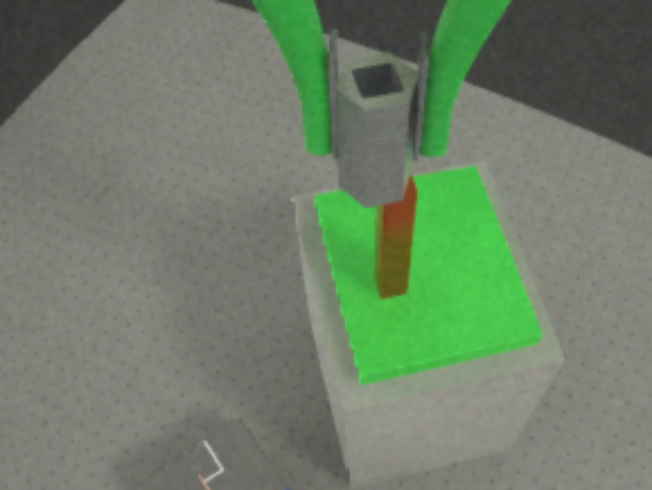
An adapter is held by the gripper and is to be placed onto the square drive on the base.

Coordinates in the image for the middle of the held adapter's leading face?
x=375, y=179

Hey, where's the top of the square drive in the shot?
x=396, y=183

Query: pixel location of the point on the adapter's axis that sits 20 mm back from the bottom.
x=376, y=129

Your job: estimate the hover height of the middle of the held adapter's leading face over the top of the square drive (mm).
3 mm

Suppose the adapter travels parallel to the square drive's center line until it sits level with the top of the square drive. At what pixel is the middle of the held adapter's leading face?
x=374, y=187

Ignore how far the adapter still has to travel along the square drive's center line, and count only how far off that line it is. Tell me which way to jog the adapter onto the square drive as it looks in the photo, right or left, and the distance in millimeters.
Right, 6 millimeters

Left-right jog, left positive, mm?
-6 mm

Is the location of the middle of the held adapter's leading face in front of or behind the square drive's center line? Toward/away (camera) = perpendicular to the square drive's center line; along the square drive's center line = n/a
In front

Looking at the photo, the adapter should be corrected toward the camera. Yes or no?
No

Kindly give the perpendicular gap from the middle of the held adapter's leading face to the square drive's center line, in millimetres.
6 mm

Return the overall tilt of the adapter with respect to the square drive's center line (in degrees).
0 deg
